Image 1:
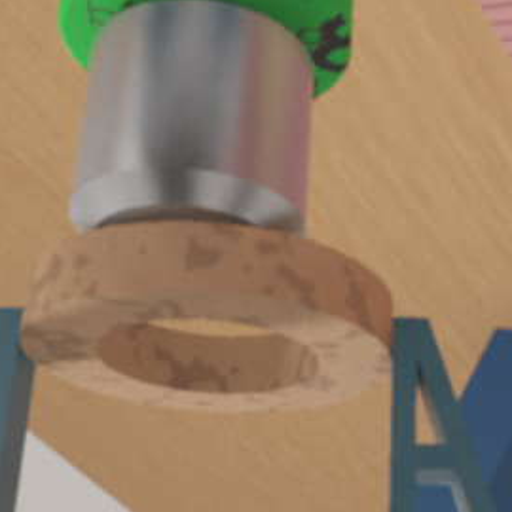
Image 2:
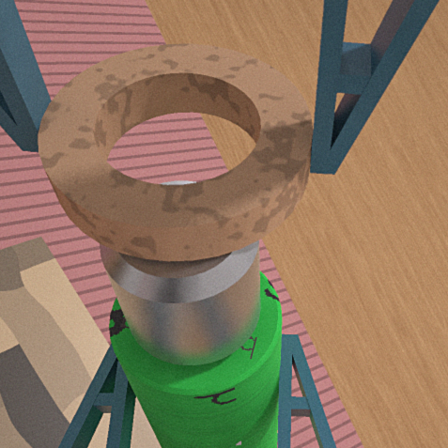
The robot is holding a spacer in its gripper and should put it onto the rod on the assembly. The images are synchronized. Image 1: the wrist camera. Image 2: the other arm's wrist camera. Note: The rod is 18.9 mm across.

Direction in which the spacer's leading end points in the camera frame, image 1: [0.03, -0.92, 0.38]
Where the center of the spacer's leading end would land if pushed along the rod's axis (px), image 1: [214, 296]
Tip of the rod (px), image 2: [177, 226]
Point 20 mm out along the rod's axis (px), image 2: [145, 68]
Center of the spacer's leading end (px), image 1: [214, 297]

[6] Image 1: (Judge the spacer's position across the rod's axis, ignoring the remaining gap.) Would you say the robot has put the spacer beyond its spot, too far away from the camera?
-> Yes

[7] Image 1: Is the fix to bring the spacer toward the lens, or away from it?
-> Toward the lens, 10.0 mm.
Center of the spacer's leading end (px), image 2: [184, 163]
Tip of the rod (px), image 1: [186, 246]
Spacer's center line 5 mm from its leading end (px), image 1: [209, 351]
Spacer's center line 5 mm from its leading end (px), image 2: [179, 130]
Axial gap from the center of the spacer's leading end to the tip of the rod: 0.2 mm
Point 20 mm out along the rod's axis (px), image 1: [162, 495]
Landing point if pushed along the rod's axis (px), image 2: [184, 164]
